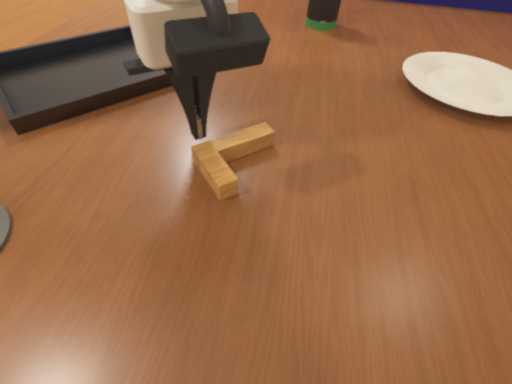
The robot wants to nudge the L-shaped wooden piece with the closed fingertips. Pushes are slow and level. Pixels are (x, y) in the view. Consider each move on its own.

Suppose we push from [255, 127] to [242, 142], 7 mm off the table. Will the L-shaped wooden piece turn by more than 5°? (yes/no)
yes

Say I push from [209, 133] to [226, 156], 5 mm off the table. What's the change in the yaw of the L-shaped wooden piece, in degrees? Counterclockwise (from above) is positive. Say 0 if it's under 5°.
0

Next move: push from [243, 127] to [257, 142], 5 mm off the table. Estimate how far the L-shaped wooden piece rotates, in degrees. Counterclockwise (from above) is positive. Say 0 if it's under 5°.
-18

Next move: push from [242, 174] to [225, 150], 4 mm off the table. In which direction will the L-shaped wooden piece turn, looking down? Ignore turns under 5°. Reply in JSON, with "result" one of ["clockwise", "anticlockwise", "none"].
{"result": "none"}

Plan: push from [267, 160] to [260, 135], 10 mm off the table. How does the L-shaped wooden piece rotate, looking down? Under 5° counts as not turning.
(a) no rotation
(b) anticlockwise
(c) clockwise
b

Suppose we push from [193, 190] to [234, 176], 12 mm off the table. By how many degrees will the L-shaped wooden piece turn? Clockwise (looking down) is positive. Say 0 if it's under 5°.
-21
